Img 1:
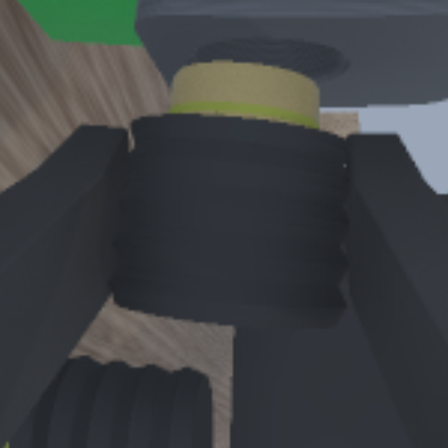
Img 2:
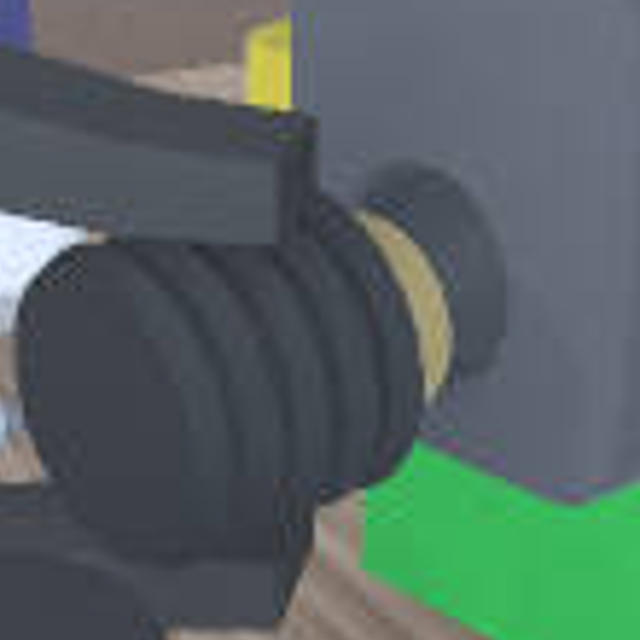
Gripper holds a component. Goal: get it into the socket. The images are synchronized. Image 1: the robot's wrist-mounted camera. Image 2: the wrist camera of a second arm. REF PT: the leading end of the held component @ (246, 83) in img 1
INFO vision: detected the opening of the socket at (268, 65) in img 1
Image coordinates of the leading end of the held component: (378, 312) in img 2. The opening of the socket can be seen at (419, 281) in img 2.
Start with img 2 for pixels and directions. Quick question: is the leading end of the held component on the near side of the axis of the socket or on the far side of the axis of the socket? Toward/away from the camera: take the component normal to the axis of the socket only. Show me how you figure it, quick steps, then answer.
Img 2: tip at (378, 312), socket at (419, 281)
Img 1: tip at (246, 83), socket at (268, 65)
Let g be the gap along the axis, d the offset away from img 2's camera, and s the offset downward in img 2
s ≈ 2.2 mm
In img 2 it looks 5.7 mm out along the axis: 0.75 g + 0.66 d = 5.7
In img 1 it looks 3.4 mm out along the axis: 0.95 g - 0.27 d + 0.15 s = 3.4
Solving: g = 4.3 mm, d = 3.8 mm
=> Far side
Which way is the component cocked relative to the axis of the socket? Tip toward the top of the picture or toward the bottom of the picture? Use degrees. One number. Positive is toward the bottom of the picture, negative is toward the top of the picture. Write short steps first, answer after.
Tip at (378, 312)
30 mm back along its center line: (179, 386)
If it were straight, that would be at (179, 372)
The difference has a component of 14.5 px toward the bottom of the picture
At about 8.89 px/mm, that's 14.5 / 8.89 = 1.6 mm
Its tail end leans asin(1.6 / 30) = 3° that way, so its tip points toward the top of the picture
=> -3
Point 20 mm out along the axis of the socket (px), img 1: (266, 174)
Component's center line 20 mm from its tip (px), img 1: (236, 195)
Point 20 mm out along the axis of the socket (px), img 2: (291, 319)
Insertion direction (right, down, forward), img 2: [0.82, -0.25, 0.50]
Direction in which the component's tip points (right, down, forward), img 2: [0.82, -0.31, 0.48]
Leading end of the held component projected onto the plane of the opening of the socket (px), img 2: (404, 304)
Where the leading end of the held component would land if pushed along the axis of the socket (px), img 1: (247, 61)
